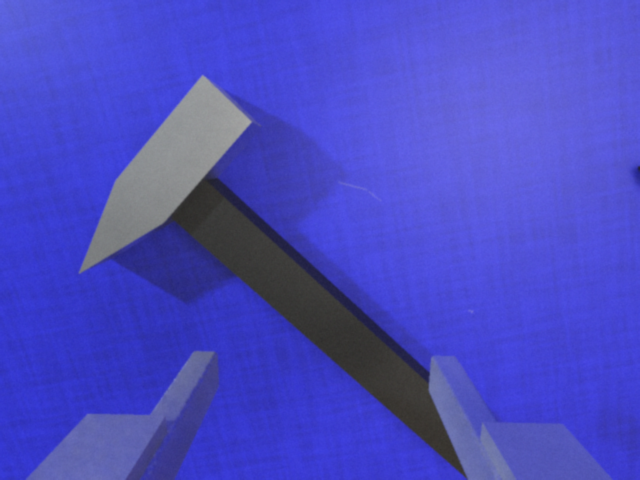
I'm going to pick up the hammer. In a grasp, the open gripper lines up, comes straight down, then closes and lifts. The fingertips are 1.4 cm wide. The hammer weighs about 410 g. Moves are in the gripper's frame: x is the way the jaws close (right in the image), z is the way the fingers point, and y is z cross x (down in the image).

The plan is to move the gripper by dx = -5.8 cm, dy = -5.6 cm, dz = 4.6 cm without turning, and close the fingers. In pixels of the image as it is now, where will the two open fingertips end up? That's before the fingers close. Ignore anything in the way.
(110, 193) and (275, 195)

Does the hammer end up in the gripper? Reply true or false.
true
